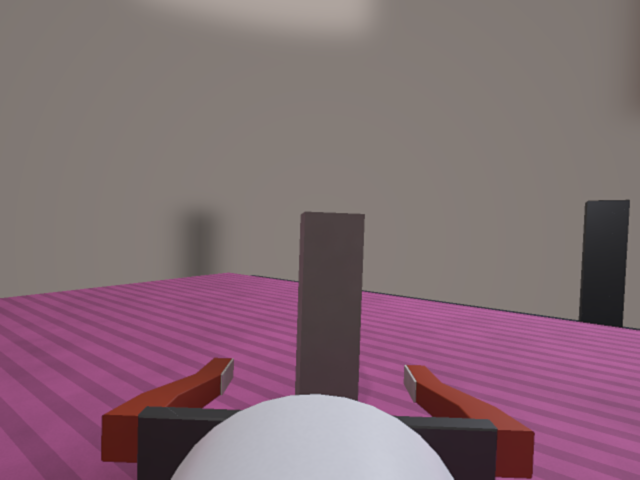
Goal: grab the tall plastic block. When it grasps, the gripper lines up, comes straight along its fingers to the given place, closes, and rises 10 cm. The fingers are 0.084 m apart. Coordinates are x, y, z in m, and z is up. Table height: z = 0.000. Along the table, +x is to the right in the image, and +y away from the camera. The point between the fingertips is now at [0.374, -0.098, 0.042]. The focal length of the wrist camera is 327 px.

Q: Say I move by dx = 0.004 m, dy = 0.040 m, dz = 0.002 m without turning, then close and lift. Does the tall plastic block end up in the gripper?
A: Yes

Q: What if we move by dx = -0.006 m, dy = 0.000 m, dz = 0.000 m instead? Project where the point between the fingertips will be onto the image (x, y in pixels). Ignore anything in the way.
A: [305, 370]

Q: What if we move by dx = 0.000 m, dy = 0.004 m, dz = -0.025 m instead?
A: [317, 416]
